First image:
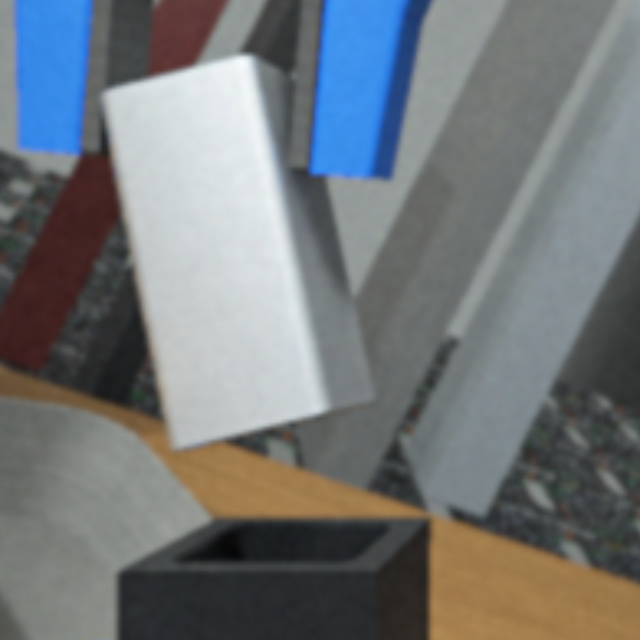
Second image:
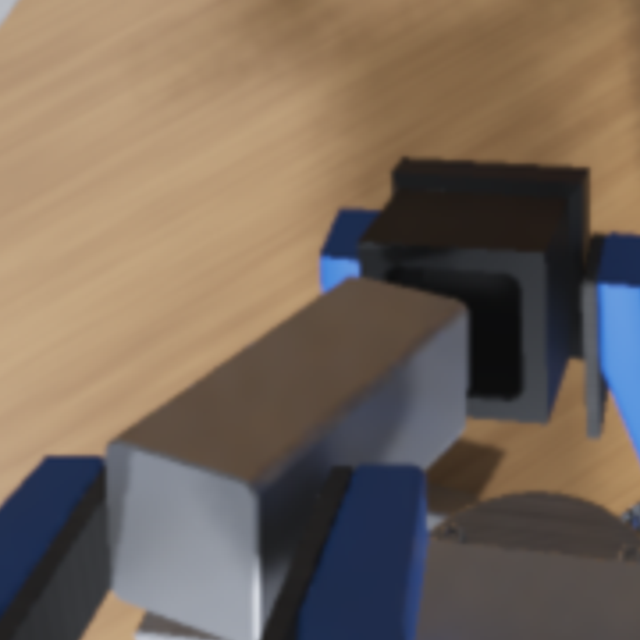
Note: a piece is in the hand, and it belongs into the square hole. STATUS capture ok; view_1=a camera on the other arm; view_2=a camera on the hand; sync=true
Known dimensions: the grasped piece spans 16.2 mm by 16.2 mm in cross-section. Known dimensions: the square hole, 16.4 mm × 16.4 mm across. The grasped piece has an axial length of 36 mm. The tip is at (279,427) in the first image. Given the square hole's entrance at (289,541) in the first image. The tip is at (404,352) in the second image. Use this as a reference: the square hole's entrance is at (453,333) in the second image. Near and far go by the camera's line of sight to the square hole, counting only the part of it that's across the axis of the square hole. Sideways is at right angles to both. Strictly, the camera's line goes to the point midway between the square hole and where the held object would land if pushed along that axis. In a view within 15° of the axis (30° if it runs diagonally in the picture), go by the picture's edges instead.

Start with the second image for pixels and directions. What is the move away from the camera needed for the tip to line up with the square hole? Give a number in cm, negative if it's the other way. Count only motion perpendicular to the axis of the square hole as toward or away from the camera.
0.21

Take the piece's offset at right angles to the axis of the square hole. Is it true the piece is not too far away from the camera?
Yes

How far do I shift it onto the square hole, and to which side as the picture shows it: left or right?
3.9 mm to the right

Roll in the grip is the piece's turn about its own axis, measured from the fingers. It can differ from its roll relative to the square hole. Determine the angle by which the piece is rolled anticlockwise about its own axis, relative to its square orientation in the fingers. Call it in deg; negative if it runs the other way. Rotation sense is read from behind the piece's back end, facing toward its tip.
-2.7

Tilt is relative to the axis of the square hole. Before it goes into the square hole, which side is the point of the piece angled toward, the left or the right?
It's angled toward the right.

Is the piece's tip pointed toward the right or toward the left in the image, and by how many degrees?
Toward the right, 13.9°

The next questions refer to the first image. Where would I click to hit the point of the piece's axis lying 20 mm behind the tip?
(239,237)

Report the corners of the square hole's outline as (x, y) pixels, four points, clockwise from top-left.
(170,562), (238,522), (393,522), (349,562)

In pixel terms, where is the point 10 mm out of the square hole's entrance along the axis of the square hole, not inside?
(291,439)

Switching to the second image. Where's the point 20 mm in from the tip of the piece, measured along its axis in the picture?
(295,445)

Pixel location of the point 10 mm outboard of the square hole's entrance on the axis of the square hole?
(429,380)

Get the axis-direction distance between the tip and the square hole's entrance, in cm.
1.07

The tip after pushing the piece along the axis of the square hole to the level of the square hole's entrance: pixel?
(432,305)

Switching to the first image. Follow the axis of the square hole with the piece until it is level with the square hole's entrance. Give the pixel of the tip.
(277,532)
